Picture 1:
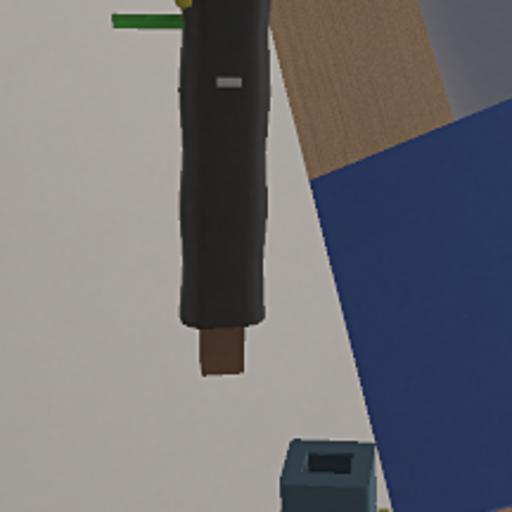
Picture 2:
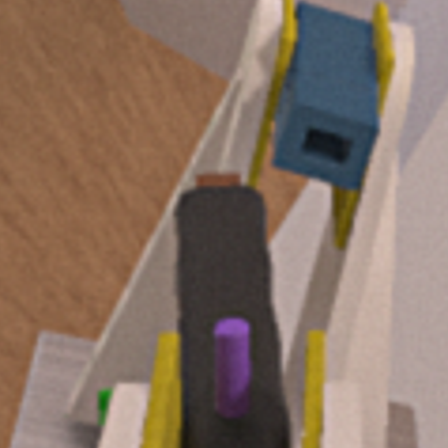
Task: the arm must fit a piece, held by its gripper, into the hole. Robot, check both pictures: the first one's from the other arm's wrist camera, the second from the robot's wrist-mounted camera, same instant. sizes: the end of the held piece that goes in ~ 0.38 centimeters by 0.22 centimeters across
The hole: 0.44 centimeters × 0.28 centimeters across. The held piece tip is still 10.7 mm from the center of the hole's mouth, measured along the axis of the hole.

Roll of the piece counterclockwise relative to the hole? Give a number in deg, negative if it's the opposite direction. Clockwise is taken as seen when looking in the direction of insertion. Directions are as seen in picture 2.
19
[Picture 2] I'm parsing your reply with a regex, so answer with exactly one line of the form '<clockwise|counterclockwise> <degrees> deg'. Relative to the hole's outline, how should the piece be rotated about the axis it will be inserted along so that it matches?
clockwise 19 deg
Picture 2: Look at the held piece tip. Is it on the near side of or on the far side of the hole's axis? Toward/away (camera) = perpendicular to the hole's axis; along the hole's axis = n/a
near side
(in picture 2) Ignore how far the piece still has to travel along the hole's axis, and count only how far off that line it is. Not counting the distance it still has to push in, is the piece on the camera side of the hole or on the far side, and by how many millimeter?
On the camera side, 2 mm.
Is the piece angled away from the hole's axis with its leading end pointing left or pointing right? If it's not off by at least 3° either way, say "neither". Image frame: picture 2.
left
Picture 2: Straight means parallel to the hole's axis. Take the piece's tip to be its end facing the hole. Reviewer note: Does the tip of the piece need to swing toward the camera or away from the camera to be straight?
The tip needs to swing 3° toward the camera.
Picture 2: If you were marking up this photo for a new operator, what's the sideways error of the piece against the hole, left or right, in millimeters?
Left, 9 mm
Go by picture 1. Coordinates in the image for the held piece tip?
[221, 369]
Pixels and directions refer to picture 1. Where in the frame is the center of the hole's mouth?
[328, 462]
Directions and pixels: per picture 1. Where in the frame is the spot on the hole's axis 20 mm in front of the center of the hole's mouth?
[320, 279]
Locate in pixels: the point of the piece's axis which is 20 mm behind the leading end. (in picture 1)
[224, 164]
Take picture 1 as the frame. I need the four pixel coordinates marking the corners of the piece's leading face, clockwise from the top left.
[199, 364], [241, 361], [244, 373], [201, 376]
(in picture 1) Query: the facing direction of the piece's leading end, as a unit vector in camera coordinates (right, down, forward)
[-0.07, 0.93, 0.35]
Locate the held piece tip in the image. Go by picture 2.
[218, 184]
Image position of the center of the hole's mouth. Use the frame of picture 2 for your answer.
[325, 147]
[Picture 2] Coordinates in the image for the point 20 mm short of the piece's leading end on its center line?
[226, 304]
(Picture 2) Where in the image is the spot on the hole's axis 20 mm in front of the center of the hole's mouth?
[325, 264]
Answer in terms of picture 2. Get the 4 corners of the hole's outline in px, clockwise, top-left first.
[307, 127], [353, 140], [343, 167], [298, 153]
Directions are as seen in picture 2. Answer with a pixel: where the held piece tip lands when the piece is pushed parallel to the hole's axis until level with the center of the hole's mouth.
[225, 126]
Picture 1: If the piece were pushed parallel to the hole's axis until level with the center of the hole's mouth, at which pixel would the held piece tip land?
[229, 463]
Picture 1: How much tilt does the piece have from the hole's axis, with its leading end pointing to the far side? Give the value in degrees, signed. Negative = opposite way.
-3
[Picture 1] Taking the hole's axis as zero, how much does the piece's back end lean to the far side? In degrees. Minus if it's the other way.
3
